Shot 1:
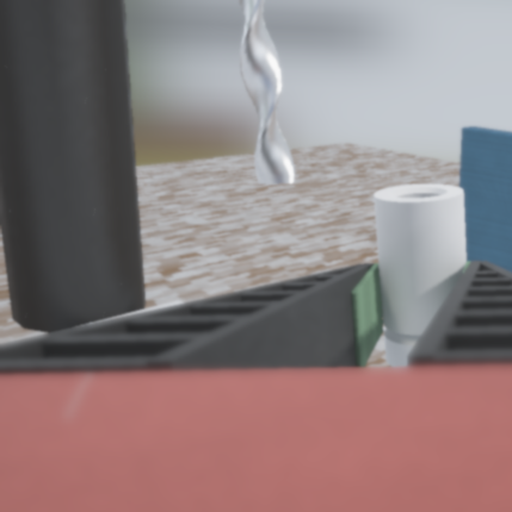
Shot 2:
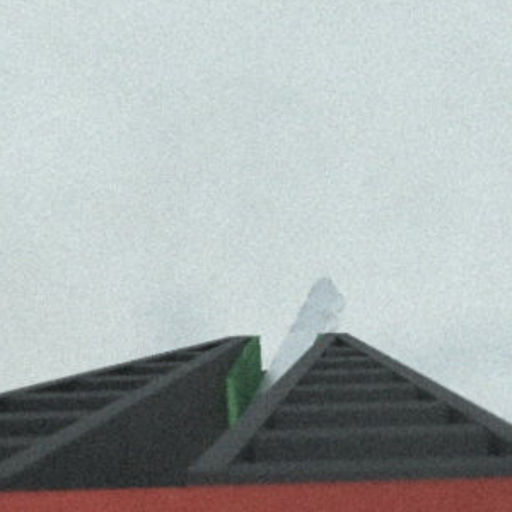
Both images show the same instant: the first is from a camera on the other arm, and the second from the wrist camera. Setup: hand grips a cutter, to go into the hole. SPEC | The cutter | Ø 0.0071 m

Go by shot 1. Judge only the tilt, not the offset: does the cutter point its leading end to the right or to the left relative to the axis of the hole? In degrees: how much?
right, 2°
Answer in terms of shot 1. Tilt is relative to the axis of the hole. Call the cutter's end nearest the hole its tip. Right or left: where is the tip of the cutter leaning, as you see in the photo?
right
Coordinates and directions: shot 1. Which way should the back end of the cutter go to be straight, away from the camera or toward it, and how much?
Toward the camera, 3 degrees.
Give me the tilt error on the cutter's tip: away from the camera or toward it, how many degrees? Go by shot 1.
Toward the camera, 3°
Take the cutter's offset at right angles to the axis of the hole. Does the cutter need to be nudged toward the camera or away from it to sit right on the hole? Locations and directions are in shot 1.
Toward it
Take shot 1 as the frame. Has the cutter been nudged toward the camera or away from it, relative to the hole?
Away from it
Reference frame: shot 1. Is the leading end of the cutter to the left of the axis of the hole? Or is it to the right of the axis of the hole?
left
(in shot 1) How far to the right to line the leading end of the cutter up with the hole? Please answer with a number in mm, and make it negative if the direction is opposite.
24.8
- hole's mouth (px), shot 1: [418, 192]
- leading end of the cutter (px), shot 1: [276, 182]
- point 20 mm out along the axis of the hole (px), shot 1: [412, 74]
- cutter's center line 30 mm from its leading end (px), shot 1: [253, 13]
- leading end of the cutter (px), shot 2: [329, 295]
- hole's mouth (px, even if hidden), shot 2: [331, 450]
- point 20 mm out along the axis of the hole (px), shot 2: [321, 490]
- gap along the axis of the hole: 0.3 mm
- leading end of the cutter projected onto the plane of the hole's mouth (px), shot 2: [329, 294]
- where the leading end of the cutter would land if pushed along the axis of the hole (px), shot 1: [276, 184]
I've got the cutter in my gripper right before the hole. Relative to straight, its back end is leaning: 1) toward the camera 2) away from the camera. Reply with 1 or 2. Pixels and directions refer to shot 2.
1
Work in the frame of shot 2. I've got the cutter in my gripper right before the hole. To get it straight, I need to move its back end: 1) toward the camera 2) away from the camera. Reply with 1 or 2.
2
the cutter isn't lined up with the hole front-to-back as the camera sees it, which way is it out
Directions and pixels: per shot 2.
forward, toward the camera
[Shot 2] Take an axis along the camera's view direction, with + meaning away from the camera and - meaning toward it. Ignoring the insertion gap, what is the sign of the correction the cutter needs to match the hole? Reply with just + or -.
+
